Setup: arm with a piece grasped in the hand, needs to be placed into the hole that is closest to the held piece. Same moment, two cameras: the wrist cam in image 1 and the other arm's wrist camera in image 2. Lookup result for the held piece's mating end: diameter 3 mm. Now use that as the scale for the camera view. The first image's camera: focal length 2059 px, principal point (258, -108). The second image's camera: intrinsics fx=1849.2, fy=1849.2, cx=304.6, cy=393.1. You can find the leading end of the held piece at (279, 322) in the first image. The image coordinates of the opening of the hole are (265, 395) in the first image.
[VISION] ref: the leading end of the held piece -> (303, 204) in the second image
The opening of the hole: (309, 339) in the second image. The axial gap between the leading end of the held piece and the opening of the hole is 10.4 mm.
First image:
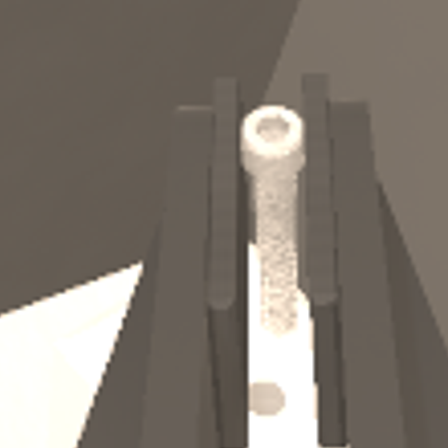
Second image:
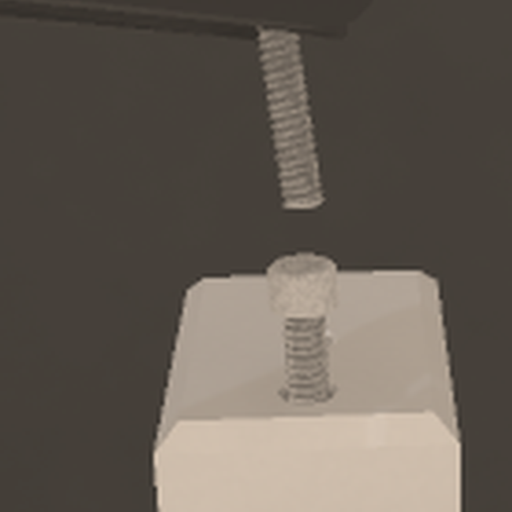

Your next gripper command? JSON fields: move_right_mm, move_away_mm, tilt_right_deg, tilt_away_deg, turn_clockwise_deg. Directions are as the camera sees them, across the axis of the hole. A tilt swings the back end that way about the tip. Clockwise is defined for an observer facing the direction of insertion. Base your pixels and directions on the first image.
{"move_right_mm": -0.1, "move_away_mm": 0.0, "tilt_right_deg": 7, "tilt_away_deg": 2, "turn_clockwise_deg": 0}
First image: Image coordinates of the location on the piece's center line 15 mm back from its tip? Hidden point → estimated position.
(275, 205)
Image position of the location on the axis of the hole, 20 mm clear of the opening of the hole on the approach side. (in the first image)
(292, 249)
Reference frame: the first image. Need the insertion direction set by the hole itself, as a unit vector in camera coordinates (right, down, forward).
[-0.10, 0.72, 0.68]
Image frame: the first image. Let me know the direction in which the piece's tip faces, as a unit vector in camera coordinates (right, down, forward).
[0.03, 0.72, 0.69]
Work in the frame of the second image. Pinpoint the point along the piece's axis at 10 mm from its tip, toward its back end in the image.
(282, 65)
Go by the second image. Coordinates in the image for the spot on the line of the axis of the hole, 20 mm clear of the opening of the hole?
(296, 72)
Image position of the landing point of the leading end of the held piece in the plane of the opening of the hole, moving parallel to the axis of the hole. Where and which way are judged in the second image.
(310, 339)
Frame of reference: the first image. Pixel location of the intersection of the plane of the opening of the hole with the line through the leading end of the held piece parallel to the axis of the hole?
(266, 396)
